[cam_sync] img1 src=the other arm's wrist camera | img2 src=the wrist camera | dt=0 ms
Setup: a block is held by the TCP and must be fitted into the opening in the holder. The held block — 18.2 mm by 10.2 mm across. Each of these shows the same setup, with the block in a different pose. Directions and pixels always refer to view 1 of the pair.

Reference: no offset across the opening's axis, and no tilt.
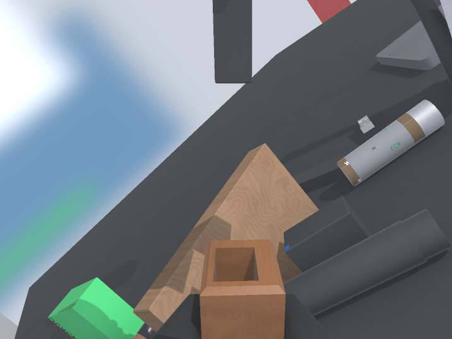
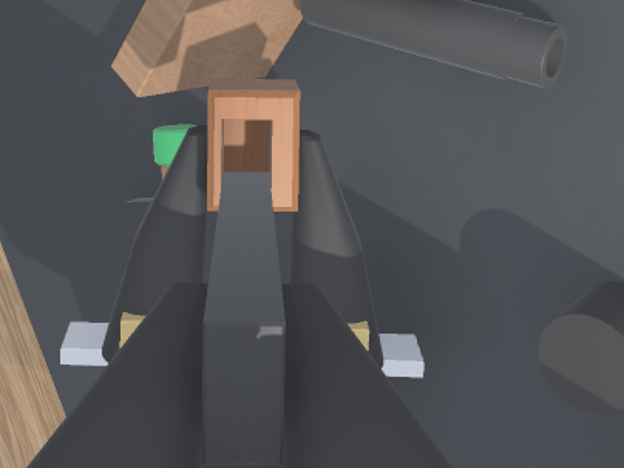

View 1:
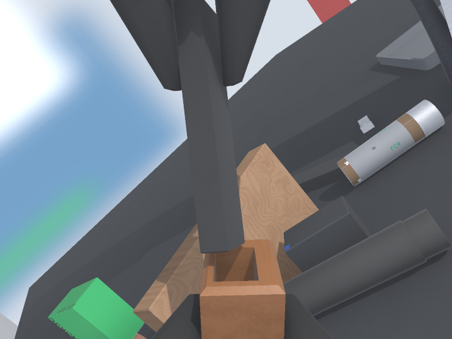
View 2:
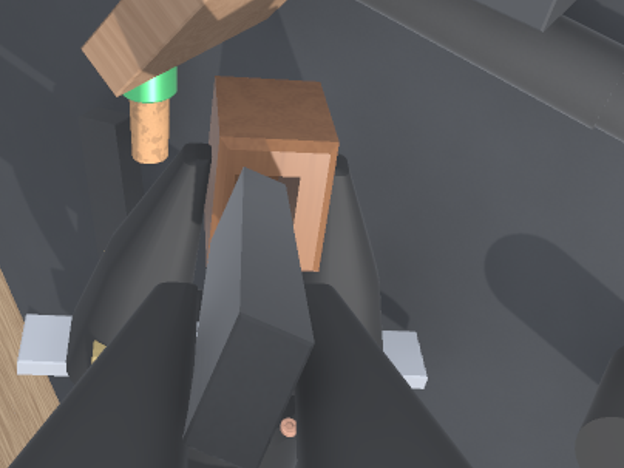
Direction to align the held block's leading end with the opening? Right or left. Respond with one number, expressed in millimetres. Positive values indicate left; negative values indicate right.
-4.0
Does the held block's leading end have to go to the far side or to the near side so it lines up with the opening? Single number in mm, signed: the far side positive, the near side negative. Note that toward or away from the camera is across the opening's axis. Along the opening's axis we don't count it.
-4.1
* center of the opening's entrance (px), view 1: x=235, y=262
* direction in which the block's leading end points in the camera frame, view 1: [0.12, 0.99, -0.03]

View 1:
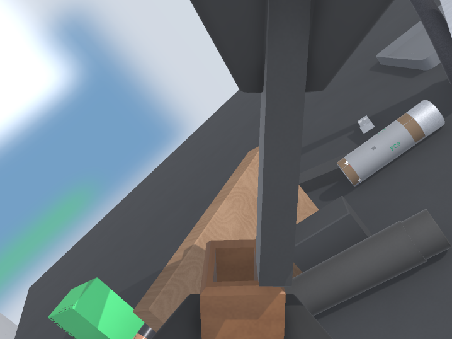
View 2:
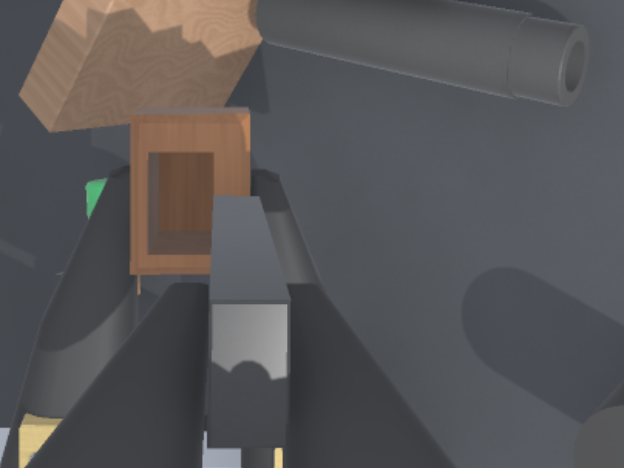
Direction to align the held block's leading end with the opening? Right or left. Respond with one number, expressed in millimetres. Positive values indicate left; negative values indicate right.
12.7
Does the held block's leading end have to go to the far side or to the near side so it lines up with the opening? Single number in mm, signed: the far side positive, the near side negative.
6.5
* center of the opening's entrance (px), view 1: x=235, y=262
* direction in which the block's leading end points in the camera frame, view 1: [-0.02, 0.95, 0.32]
